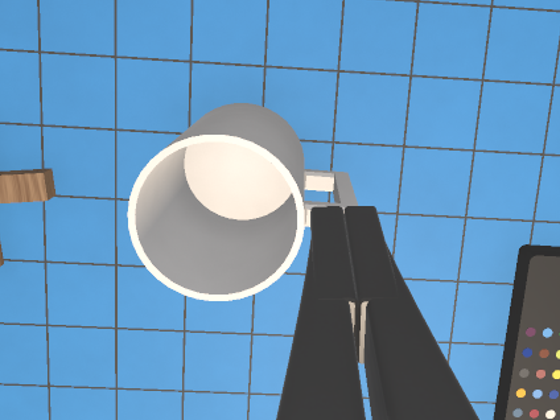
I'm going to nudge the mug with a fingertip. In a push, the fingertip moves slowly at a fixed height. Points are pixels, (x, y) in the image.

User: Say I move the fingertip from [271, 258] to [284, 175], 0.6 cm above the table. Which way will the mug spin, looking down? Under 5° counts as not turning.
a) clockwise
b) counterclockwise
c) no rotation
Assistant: b
